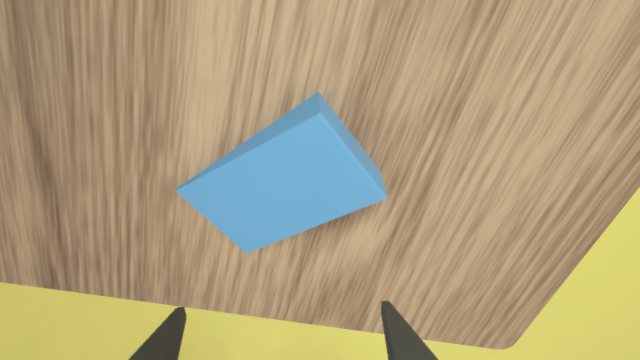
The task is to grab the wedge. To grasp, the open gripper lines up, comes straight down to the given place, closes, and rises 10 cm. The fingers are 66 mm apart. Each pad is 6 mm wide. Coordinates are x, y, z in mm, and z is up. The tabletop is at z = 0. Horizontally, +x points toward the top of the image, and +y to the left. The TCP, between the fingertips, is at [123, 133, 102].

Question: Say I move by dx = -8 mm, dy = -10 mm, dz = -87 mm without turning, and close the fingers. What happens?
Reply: A finger hits the wedge on the way in.

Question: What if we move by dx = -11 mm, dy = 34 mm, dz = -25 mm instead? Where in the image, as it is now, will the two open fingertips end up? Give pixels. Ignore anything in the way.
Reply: [117, 279] and [284, 274]

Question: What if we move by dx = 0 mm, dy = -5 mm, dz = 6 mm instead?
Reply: [195, 325] and [397, 319]

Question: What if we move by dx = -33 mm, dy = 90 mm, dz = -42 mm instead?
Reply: [16, 289] and [163, 285]
